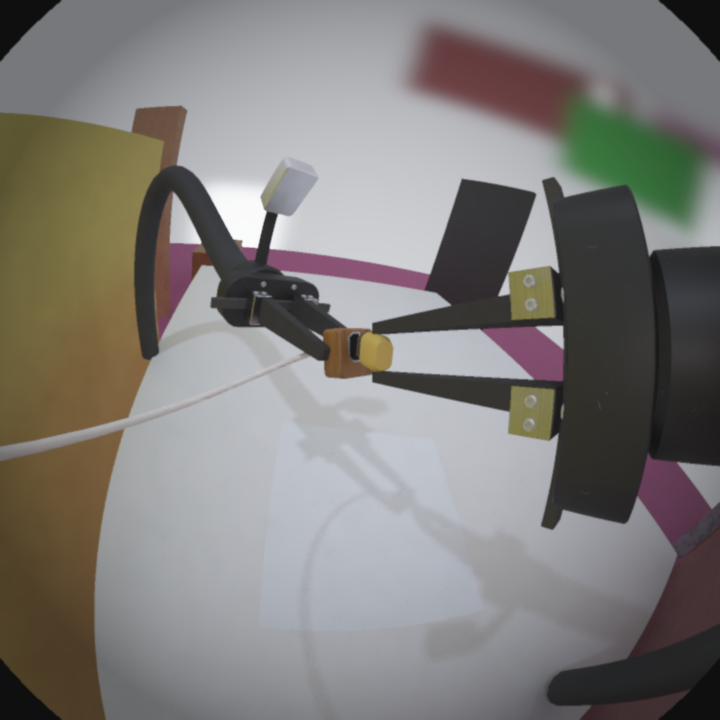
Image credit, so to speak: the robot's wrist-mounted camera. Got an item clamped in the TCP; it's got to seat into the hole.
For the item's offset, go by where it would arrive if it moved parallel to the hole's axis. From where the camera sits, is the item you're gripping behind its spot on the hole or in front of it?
Behind

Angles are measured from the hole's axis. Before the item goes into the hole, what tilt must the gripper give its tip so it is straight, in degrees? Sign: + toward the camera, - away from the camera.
+26.4°

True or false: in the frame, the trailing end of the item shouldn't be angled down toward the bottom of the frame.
True

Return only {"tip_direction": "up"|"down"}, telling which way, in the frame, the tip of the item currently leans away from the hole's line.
{"tip_direction": "up"}
